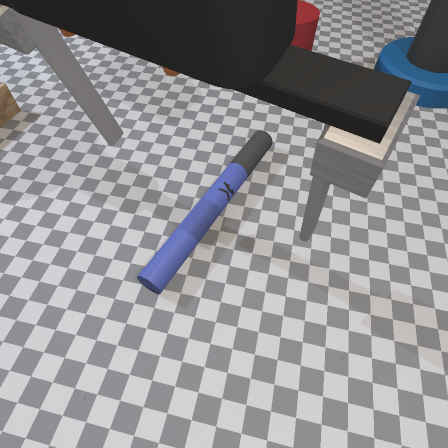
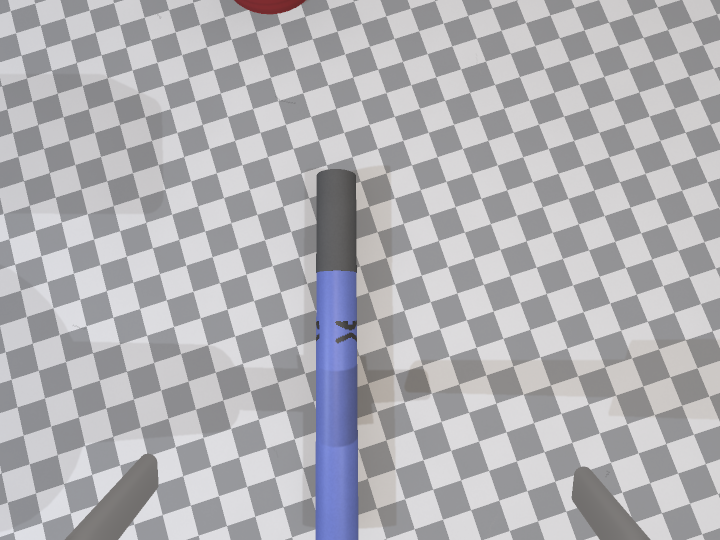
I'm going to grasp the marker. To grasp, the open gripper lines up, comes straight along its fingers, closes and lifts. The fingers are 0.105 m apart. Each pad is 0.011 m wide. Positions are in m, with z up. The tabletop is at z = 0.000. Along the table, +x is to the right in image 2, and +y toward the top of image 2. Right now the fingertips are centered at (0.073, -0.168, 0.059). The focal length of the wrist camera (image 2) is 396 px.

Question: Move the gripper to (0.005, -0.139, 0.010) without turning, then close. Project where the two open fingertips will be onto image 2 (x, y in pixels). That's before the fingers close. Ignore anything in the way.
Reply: (57, 341) and (324, 348)

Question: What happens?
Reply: A finger hits the marker on the way in.

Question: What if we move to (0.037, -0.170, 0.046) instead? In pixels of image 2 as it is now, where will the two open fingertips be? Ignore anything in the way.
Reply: (58, 459) and (419, 470)

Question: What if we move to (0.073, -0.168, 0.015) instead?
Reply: (221, 424) and (509, 432)

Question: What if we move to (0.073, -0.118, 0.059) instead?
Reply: (170, 276) and (559, 284)
